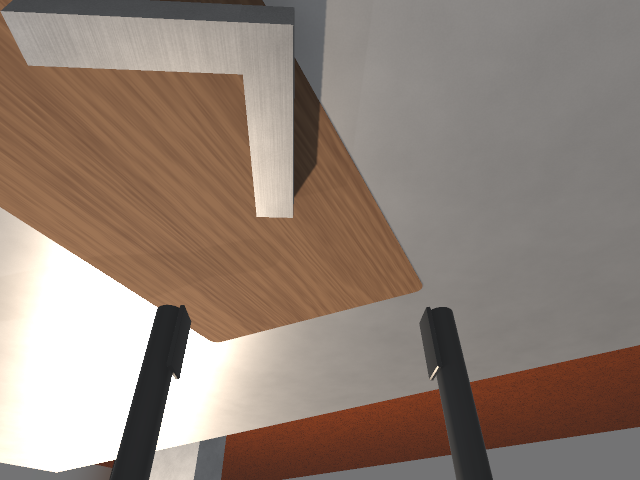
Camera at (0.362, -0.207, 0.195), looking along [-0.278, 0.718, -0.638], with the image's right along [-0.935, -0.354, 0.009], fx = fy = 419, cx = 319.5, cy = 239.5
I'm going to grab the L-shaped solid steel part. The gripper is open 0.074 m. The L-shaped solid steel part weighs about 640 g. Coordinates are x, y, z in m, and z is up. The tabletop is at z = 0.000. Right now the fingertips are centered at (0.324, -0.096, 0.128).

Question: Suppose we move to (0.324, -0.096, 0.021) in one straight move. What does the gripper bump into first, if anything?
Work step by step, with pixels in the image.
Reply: Path of the gripper's tip: (306, 313) to (308, 117)
Height above the table: 0.128 m to 0.021 m
Nothing is in the way.
Answer: Nothing

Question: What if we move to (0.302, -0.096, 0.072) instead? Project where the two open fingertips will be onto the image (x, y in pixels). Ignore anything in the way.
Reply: (267, 201) and (444, 204)

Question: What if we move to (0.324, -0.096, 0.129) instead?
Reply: (187, 315) and (422, 316)

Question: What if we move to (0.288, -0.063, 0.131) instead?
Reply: (270, 374) and (457, 375)
